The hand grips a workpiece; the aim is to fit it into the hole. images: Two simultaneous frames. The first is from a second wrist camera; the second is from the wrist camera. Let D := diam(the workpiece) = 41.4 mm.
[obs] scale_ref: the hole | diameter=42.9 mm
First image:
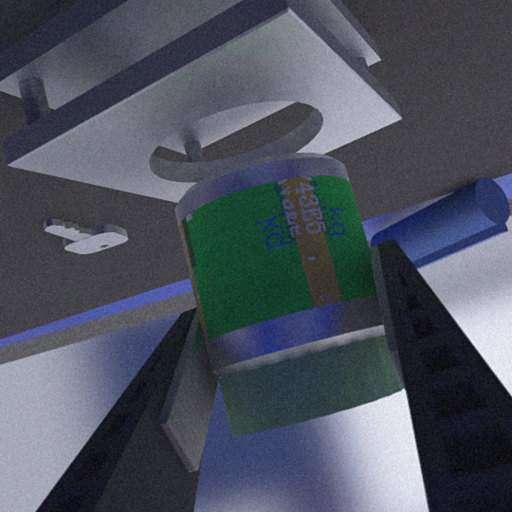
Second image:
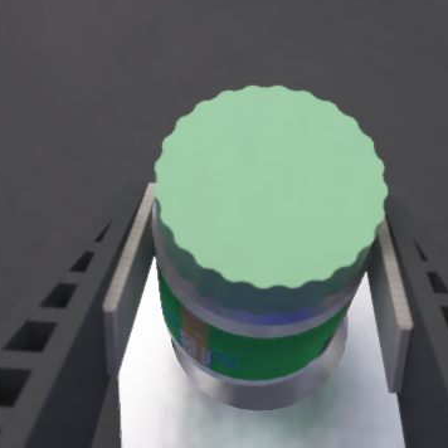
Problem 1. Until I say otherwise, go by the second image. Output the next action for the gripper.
Tilt the workpiece's tail end 2° to the left, pivoting on its leading end. Shift the workpiece 2.1 mm to the right and 1.2 mm nearer to the camera. Then push it straight in.
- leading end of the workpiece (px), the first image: (259, 185)
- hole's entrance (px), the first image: (237, 146)
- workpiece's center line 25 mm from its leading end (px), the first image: (285, 286)
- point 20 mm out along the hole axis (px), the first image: (261, 223)
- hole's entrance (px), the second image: (258, 318)
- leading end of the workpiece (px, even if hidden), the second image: (251, 296)
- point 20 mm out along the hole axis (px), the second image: (261, 286)
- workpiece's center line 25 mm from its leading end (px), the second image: (259, 250)
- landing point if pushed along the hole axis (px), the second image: (250, 312)
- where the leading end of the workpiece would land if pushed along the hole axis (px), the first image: (247, 144)
